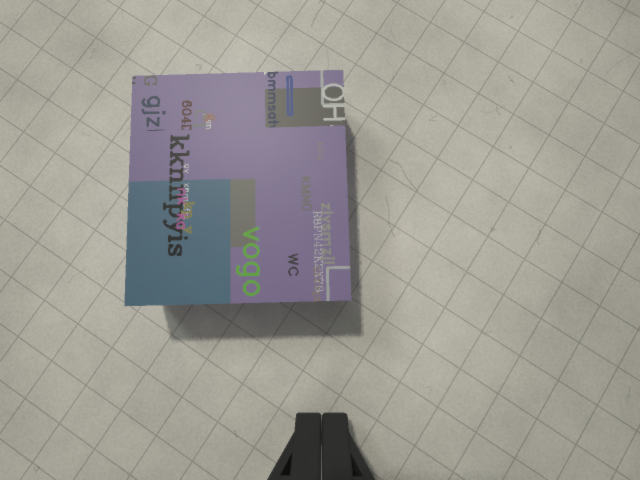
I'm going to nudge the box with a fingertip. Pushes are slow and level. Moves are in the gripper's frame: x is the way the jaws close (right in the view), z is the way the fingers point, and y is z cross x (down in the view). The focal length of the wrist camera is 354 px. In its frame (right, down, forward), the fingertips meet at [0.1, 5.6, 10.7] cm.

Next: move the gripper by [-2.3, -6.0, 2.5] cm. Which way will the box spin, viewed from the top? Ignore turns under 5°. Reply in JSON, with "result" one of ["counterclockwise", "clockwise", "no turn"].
{"result": "no turn"}

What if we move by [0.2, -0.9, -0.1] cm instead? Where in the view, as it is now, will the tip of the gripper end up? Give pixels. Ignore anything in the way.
[329, 401]
